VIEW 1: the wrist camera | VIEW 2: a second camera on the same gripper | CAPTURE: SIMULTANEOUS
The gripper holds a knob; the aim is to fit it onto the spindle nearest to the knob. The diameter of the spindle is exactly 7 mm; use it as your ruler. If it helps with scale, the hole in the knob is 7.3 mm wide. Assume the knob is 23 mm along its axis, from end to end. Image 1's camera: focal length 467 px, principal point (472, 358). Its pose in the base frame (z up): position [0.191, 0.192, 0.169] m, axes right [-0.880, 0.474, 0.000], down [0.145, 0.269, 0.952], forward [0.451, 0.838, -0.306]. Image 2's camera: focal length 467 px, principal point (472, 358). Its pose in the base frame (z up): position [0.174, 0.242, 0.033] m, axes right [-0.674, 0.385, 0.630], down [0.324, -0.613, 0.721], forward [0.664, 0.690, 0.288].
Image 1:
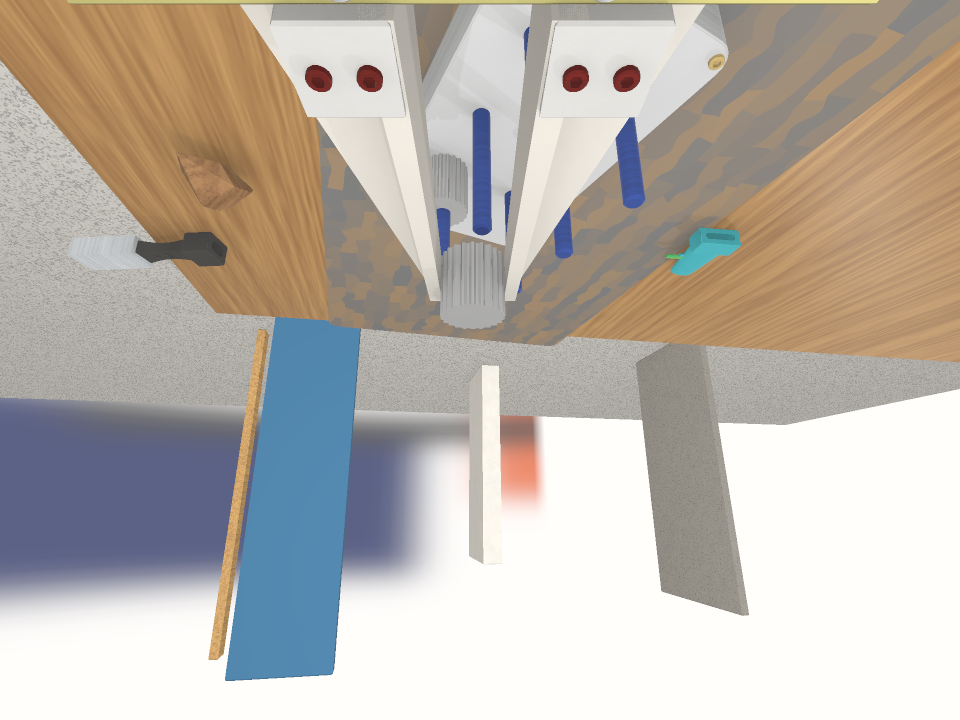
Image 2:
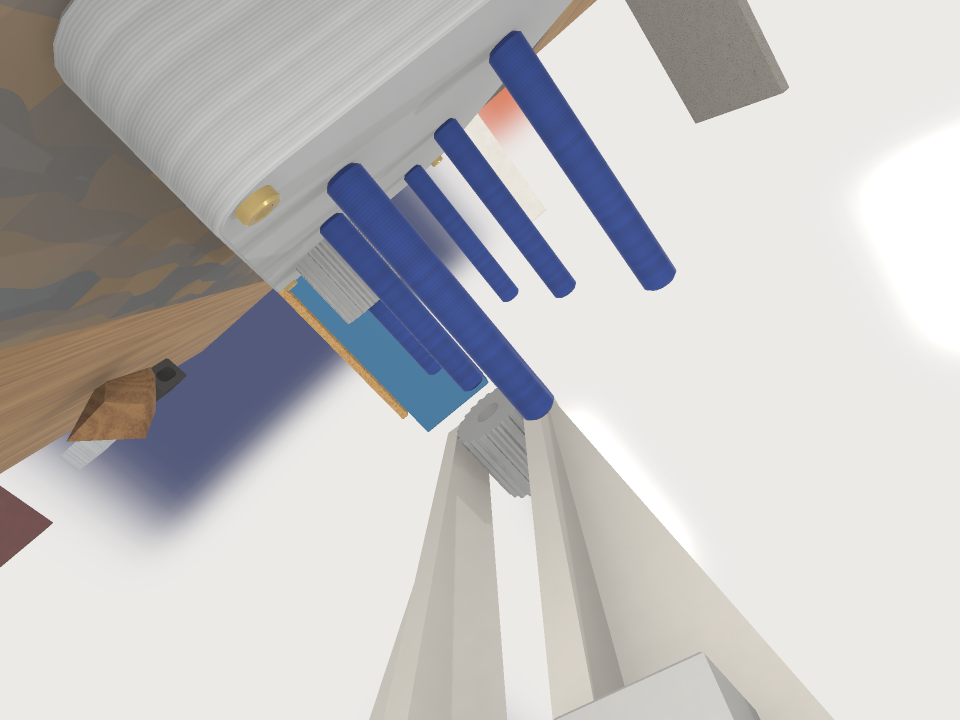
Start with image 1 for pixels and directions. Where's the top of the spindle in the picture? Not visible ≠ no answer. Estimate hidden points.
(482, 231)
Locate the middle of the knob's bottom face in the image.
(472, 258)
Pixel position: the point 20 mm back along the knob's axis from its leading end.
(472, 309)
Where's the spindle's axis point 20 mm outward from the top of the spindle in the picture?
(482, 281)
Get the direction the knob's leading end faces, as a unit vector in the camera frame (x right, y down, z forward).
[0.00, -0.95, 0.31]
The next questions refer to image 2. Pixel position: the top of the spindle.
(474, 384)
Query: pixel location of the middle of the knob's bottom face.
(487, 412)
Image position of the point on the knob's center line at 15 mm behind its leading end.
(520, 448)
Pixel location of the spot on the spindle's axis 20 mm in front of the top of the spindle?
(520, 435)
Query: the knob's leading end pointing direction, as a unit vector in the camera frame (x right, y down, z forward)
[-0.63, -0.72, -0.29]
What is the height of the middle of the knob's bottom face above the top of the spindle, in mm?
9.8 mm
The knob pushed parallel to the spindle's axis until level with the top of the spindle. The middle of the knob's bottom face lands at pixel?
(465, 387)
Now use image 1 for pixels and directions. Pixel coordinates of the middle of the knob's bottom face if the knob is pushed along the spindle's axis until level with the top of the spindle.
(472, 234)
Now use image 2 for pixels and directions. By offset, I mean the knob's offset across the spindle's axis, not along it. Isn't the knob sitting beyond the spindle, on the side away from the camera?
Yes
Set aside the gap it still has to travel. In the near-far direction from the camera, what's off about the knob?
It's too far from the camera.
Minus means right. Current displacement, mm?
2.5 mm
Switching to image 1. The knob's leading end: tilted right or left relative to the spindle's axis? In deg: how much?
0.0°
